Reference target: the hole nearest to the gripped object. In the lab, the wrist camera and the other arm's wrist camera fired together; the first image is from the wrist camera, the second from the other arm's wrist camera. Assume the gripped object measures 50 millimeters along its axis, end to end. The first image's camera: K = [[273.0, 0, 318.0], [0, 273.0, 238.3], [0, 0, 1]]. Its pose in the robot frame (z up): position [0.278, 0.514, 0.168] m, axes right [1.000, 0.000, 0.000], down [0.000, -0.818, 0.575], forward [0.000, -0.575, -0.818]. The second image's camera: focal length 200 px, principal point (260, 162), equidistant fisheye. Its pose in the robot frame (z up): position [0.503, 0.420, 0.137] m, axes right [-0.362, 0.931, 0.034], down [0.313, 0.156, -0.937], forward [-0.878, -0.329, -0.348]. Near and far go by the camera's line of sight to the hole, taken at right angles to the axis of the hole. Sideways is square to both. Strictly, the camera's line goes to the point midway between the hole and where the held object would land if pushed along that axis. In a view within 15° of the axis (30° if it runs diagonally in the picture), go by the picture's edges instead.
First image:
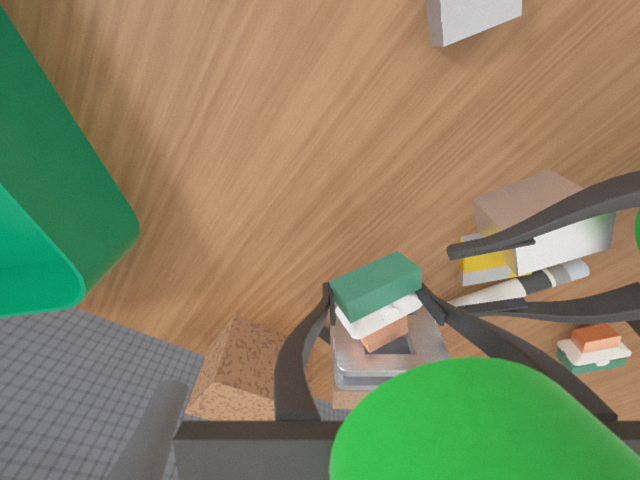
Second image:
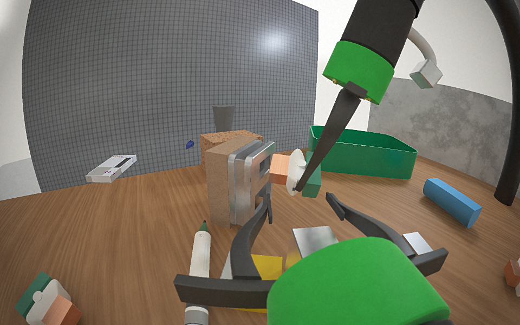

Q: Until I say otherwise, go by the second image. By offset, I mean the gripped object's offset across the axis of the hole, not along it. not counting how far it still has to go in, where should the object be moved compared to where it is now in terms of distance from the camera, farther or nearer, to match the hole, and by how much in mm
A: nearer, 4.1 mm
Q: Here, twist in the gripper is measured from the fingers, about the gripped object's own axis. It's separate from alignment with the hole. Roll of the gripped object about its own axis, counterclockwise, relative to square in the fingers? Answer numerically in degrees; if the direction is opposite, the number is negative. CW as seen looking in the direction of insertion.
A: 23
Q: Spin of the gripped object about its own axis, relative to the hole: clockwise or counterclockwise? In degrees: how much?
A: counterclockwise, 23 degrees
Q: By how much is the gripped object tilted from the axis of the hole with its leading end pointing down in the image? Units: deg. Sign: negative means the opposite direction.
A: 1
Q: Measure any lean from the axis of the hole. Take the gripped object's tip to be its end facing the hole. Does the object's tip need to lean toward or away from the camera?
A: It needs to lean away from the camera.
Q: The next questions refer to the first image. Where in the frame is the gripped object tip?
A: (382, 334)
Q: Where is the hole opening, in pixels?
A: (387, 341)
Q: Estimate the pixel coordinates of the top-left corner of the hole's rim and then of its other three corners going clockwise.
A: (362, 330), (407, 330), (414, 353), (366, 353)
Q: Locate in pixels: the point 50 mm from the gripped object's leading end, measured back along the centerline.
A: (374, 274)
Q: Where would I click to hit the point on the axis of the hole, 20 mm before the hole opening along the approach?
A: (392, 321)
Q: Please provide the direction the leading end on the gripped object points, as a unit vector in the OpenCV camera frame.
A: [0.21, 0.84, 0.51]
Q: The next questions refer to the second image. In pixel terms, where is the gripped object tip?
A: (270, 167)
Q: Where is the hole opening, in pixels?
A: (265, 166)
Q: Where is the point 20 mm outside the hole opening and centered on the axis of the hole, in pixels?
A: (284, 169)
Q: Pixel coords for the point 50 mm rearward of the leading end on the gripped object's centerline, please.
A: (318, 174)
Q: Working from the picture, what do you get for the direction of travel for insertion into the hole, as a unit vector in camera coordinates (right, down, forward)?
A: [-0.93, -0.16, 0.33]
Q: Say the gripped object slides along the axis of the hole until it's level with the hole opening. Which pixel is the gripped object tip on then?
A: (266, 166)
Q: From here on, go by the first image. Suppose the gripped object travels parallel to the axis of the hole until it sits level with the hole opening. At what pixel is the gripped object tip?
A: (381, 339)
